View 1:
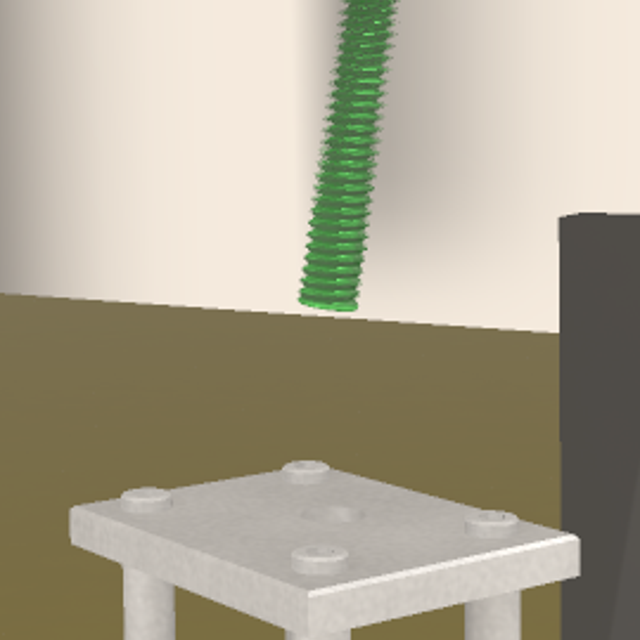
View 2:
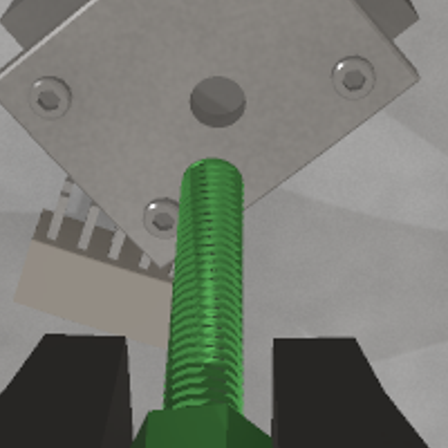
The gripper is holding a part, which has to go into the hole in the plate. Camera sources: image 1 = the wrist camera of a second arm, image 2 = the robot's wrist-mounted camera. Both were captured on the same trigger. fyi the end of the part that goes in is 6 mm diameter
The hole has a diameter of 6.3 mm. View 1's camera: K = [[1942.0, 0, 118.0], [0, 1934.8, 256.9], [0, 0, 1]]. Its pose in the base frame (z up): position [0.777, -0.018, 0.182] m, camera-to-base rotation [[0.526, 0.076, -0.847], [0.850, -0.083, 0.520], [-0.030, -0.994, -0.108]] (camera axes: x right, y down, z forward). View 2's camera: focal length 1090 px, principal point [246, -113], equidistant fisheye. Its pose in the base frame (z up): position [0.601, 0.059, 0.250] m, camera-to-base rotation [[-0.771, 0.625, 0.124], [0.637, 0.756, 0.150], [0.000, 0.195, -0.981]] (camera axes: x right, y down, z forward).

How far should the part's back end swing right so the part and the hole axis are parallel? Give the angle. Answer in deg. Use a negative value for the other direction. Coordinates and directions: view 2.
-1

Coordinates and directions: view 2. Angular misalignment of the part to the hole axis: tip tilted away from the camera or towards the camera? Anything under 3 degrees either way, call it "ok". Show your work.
If it were straight, the part would be seen about 27° from end-on
It's seen about 36° from end-on
Its back end leans 36 - 27 = 9° away from the camera, so its tip points towards the camera
=> towards

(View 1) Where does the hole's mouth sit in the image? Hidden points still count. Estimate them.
[332, 514]

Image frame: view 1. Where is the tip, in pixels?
[327, 306]

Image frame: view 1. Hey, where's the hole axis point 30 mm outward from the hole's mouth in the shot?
[326, 201]

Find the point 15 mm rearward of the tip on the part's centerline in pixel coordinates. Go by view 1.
[349, 148]

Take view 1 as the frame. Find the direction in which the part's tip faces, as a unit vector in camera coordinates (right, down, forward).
[-0.12, 0.98, 0.13]

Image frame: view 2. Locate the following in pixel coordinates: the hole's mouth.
[217, 102]

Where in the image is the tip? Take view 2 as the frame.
[212, 181]

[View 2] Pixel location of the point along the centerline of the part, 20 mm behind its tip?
[206, 325]

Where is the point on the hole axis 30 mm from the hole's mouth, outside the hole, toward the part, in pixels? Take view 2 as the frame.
[209, 233]

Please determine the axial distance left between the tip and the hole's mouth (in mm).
20.1

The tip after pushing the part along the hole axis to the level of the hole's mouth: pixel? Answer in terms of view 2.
[217, 101]

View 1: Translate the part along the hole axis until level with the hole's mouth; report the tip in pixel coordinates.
[331, 514]

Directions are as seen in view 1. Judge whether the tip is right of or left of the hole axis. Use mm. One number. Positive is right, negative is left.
-0.1
